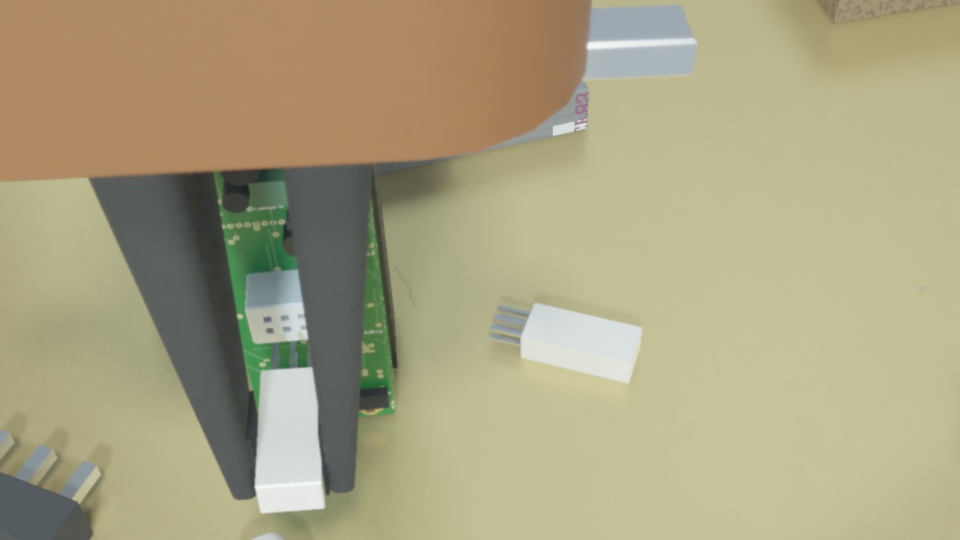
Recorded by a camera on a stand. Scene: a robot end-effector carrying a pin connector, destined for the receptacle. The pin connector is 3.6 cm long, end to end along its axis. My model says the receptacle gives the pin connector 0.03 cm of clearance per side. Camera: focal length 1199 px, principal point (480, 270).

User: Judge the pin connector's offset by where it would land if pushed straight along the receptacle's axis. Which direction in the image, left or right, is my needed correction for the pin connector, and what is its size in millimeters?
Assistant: Left, 1.7 mm
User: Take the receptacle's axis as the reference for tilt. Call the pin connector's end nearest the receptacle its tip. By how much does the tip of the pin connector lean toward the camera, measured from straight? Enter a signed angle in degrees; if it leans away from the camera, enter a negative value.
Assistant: -3°
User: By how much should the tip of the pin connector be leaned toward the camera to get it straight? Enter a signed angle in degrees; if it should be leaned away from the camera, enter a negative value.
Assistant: 3°
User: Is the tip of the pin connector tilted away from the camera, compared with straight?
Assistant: Yes
